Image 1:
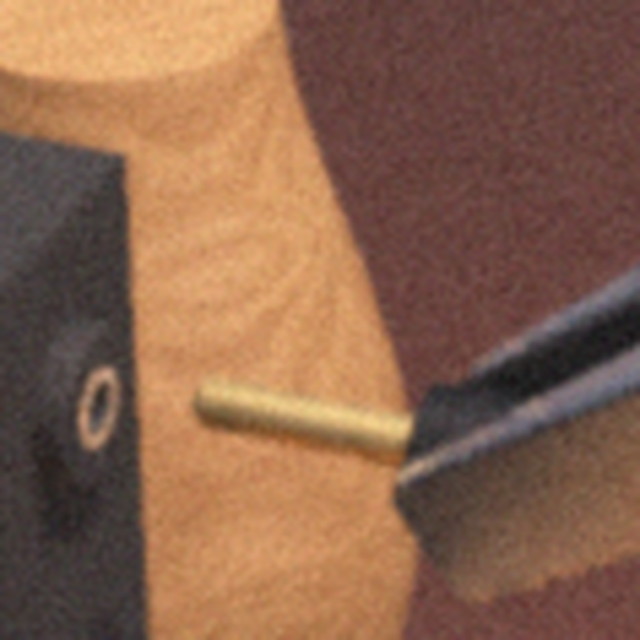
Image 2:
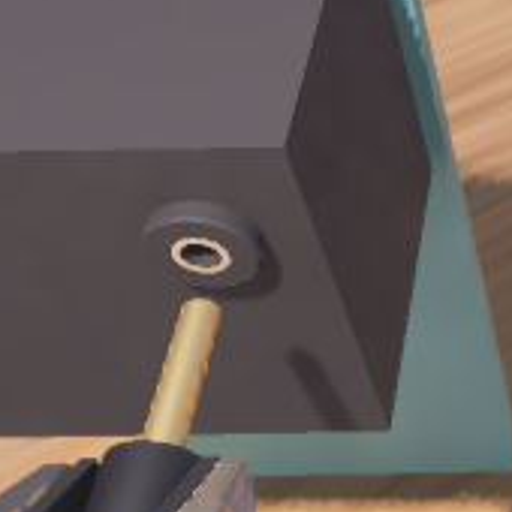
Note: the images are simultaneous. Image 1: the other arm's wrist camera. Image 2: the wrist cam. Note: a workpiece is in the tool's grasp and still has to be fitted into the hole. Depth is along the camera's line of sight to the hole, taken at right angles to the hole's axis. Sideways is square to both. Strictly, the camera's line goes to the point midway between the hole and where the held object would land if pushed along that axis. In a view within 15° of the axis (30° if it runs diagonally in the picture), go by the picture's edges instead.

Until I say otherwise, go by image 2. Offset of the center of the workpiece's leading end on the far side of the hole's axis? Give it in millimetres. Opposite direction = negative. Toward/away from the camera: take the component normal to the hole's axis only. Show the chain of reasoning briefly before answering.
Image 2: tip at (203, 305), hole at (200, 255)
Image 1: tip at (199, 400), hole at (98, 408)
Let g be the gap along the axis, d the offset away from image 2's camera, and s the offset to the right in image 2
s ≈ 1.7 mm
In image 2 it looks 5.0 mm out along the axis: 0.83 g + 0.56 d = 5.0
In image 1 it looks -2.1 mm across the axis (down is positive): 0.99 d - 0.16 s = -2.1
Solving: g = 7.3 mm, d = -1.8 mm
Answer: -1.8
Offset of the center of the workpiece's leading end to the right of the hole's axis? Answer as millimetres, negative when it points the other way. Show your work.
Tip at (203, 305), hole at (200, 255)
Gap along the axis ≈ 7.2 mm
Pushed straight in, it lands at (219, 250)
Its miss has a component of 16.8 px to the right
Scale that way ≈ 9.71 px/mm
Offset = 16.8 / 9.71 = 1.7 mm
Answer: 1.7
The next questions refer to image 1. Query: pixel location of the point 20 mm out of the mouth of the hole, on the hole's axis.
(348, 459)
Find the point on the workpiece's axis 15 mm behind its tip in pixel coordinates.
(387, 438)
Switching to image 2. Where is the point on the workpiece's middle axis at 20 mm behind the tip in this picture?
(151, 484)
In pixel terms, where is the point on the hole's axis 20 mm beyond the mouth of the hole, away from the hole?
(150, 420)
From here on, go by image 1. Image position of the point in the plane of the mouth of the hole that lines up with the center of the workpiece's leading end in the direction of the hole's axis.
(111, 382)
